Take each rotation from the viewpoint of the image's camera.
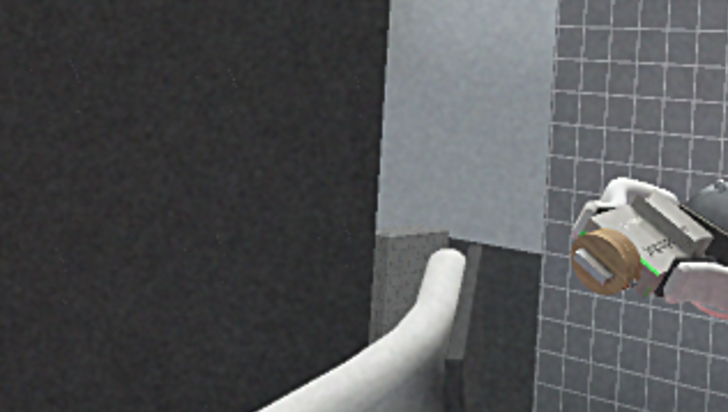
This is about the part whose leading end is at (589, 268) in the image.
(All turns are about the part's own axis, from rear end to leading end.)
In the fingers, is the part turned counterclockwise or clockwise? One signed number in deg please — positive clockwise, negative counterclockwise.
8
